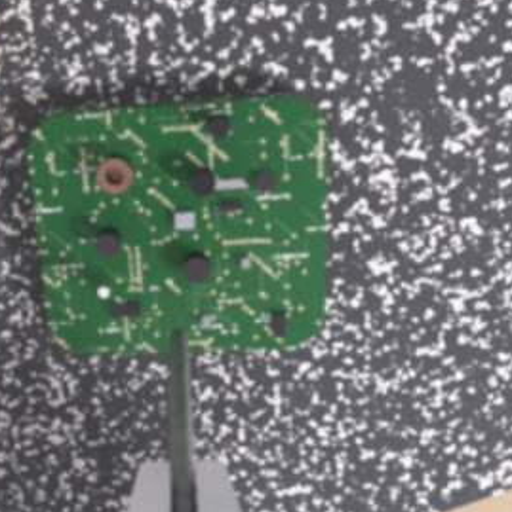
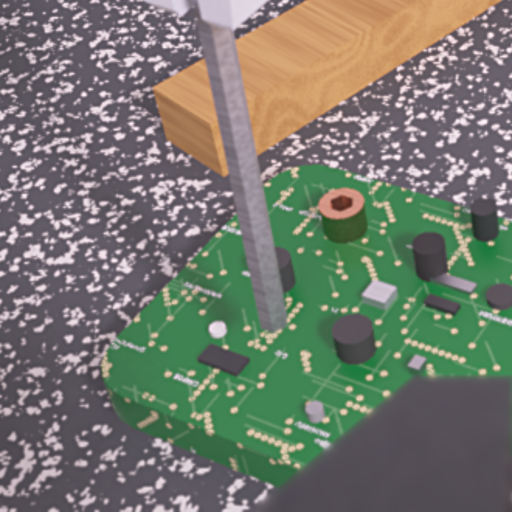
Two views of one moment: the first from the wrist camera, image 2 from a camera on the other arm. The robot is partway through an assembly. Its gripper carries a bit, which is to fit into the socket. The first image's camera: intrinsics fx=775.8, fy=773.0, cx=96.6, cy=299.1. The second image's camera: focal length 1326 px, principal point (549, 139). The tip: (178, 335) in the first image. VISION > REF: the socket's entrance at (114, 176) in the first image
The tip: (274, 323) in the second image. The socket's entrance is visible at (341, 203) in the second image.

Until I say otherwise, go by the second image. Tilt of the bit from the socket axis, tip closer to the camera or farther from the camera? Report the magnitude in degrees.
2° farther
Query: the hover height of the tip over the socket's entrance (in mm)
11.1
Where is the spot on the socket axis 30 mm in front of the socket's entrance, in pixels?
(320, 86)
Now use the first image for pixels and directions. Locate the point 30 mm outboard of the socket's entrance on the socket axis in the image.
(101, 205)
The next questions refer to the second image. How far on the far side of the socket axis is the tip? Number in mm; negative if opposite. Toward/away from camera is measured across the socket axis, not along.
-41.0
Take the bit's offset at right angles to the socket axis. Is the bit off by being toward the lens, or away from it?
Toward the lens, 41.0 mm.
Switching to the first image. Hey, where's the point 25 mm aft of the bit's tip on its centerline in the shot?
(179, 379)
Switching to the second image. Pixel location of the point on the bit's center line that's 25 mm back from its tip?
(253, 219)
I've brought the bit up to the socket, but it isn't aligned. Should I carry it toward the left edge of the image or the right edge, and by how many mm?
The right edge, 16.7 mm
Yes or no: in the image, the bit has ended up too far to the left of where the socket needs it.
Yes
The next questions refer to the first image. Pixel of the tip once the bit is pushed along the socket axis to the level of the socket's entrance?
(179, 319)
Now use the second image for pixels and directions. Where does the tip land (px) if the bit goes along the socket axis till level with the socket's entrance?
(284, 366)
